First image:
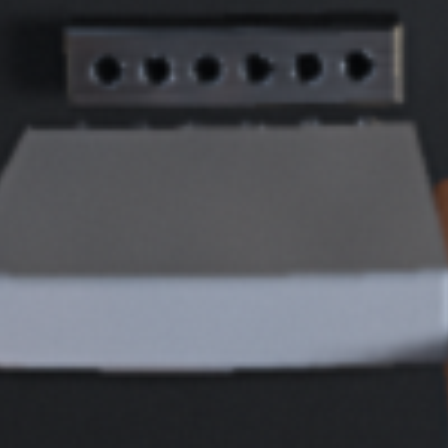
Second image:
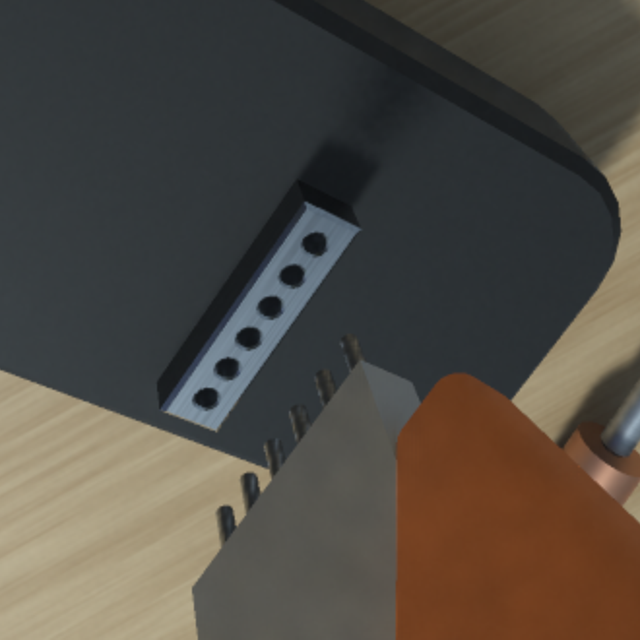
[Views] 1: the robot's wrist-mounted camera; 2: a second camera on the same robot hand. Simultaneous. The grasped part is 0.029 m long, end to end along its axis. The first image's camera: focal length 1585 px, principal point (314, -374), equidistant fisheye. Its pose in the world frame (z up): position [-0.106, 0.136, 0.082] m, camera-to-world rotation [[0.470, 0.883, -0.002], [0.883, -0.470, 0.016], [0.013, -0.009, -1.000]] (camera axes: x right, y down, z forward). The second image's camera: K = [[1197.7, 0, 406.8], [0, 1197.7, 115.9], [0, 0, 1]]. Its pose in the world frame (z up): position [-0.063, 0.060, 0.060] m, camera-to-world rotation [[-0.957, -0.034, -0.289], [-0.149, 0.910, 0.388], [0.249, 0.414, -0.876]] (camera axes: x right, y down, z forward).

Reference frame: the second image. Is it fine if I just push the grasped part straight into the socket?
Yes. It's lined up and straight, so slide it straight in.

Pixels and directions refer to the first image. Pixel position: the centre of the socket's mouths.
(232, 69)

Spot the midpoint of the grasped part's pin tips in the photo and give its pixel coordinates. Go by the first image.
(224, 131)

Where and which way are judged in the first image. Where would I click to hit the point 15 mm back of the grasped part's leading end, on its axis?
(213, 217)

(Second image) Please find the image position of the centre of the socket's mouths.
(259, 323)

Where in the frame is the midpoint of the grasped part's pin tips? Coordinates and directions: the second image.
(285, 428)

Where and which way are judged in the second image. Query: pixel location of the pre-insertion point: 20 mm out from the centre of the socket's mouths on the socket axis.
(299, 481)

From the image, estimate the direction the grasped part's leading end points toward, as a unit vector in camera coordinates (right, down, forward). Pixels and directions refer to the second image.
[-0.25, -0.42, 0.87]

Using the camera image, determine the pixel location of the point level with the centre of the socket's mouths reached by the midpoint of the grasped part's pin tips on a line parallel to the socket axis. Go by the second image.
(259, 323)

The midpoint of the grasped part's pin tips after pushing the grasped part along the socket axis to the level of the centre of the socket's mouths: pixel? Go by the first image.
(233, 70)
